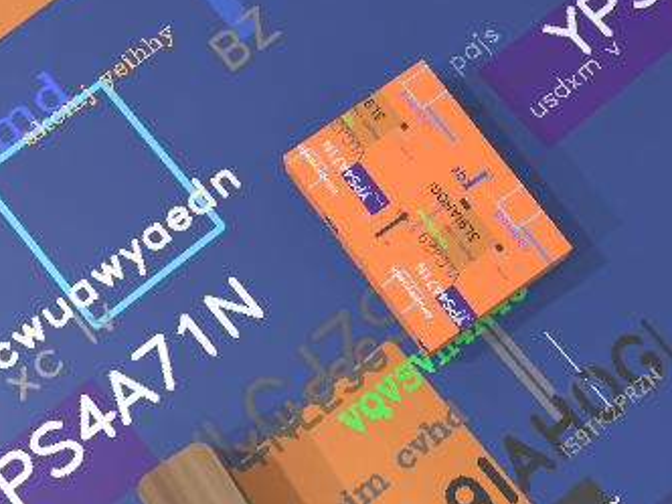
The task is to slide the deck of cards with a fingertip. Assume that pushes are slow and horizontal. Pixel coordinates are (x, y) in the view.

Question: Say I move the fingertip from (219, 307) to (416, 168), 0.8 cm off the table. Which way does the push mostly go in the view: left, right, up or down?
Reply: right

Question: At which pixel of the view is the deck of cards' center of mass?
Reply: (425, 208)

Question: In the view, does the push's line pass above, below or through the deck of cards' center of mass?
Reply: Above it

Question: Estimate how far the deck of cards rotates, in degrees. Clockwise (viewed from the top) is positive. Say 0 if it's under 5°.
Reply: 48
